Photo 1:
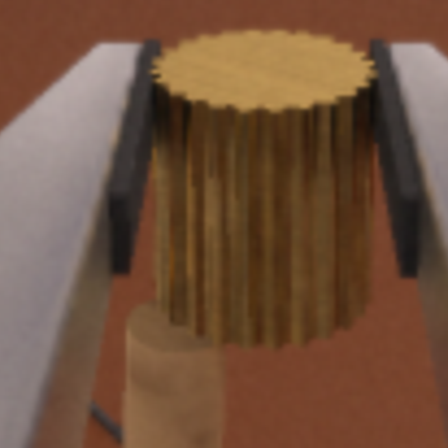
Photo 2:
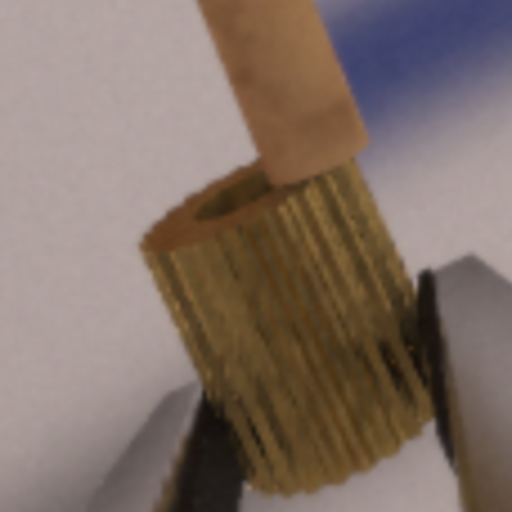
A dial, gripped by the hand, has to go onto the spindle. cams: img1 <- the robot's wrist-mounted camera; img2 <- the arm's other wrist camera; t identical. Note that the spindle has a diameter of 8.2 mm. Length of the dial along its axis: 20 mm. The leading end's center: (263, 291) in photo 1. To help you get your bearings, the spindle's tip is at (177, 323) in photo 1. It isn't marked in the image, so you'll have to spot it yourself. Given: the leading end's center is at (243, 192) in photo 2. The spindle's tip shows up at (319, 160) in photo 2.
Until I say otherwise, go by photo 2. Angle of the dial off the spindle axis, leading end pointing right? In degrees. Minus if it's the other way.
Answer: -3.0
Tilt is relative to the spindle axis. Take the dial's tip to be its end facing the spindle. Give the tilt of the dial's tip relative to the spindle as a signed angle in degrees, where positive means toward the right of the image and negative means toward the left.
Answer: -3.0°
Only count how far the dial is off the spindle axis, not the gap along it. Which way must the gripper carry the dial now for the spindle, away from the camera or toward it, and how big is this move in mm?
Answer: Toward the camera, 5 mm.
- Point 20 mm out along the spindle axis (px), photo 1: (185, 97)
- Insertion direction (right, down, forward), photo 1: [-0.04, 0.96, 0.29]
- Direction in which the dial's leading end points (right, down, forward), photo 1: [0.01, 0.97, 0.25]
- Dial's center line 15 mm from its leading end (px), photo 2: (324, 366)
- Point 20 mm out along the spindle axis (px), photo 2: (419, 409)
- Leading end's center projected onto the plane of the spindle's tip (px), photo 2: (239, 181)
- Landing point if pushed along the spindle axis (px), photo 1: (263, 301)
